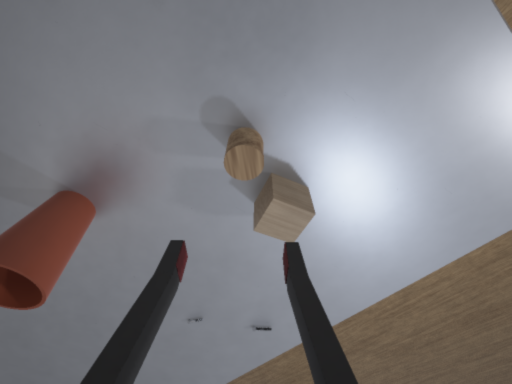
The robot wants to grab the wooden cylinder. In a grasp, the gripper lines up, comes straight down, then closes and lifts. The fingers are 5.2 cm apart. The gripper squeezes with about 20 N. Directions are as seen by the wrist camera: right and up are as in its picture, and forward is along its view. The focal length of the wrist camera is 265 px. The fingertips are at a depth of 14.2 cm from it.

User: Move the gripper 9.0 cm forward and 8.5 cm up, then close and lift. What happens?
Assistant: A finger catches its edge, and pushes it aside.

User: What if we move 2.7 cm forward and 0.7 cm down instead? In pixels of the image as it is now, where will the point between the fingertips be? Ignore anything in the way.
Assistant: (238, 251)

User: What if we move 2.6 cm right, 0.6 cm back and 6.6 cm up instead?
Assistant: (285, 122)

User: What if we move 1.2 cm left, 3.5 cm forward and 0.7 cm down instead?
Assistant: (222, 248)

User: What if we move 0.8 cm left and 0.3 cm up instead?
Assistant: (219, 243)
